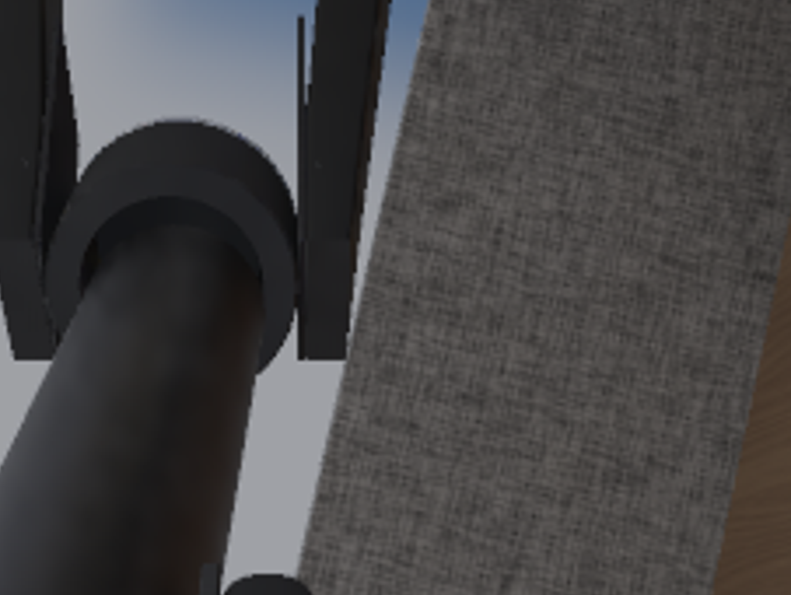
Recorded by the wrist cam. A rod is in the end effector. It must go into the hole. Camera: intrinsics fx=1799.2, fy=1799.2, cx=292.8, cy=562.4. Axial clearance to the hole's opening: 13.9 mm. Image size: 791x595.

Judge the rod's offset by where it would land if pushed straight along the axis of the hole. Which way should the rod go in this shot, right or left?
It should go left.
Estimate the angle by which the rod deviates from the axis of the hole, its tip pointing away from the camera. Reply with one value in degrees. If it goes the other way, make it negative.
-1
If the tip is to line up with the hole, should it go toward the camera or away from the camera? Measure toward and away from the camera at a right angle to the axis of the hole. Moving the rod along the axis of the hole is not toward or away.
Away
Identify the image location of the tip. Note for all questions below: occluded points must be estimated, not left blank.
[176, 312]
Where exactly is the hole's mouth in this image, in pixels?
[171, 287]
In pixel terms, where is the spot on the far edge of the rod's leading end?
[159, 394]
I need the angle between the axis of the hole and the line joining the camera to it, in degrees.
17°
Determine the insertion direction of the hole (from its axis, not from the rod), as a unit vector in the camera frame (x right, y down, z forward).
[0.00, -0.43, 0.90]
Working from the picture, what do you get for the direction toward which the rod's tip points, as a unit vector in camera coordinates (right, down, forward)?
[0.04, -0.43, 0.90]
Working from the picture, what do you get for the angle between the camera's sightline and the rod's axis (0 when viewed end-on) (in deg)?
18°
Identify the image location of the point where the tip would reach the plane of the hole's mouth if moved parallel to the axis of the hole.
[183, 275]
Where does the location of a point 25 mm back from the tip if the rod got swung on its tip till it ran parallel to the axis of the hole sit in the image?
[159, 395]
